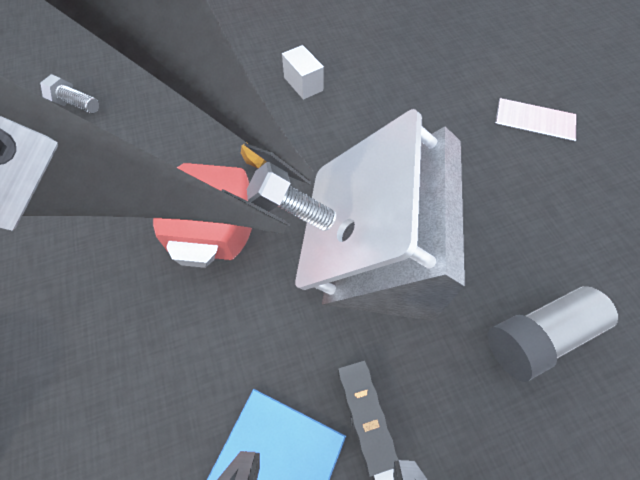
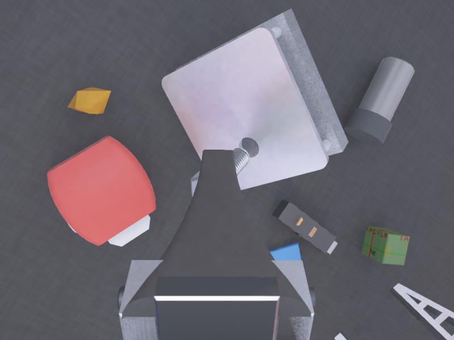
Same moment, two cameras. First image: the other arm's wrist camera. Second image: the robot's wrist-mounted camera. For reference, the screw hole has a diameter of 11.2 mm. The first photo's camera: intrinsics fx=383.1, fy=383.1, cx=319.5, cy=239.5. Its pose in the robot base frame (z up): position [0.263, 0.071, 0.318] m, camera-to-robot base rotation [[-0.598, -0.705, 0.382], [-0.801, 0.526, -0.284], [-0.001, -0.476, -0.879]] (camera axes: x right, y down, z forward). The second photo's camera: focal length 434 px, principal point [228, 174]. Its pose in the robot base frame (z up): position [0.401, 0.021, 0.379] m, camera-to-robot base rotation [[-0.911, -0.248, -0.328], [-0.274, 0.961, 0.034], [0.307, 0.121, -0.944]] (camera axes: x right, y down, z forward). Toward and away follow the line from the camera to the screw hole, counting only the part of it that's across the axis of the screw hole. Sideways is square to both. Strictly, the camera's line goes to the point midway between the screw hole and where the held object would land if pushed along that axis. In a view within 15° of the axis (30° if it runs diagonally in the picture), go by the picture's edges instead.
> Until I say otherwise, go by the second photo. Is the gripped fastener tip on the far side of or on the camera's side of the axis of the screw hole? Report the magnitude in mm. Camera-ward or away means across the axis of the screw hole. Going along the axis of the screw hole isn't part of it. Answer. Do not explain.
0 mm
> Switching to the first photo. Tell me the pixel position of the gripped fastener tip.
[328, 220]
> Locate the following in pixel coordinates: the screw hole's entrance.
[345, 230]
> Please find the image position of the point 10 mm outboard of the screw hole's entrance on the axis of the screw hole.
[328, 220]
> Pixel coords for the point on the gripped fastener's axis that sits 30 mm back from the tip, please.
[269, 188]
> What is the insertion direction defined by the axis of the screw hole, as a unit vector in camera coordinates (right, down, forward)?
[0.76, 0.41, 0.51]
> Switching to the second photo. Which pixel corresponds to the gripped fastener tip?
[240, 156]
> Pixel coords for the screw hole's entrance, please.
[248, 147]
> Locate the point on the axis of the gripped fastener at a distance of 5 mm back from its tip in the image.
[236, 160]
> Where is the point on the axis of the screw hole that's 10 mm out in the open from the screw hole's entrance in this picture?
[240, 155]
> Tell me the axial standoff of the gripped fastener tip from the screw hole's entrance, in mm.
10 mm
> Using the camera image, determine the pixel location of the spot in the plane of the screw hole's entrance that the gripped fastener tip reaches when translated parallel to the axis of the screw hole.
[249, 147]
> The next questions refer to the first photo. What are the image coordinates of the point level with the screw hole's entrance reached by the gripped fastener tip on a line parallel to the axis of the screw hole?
[345, 230]
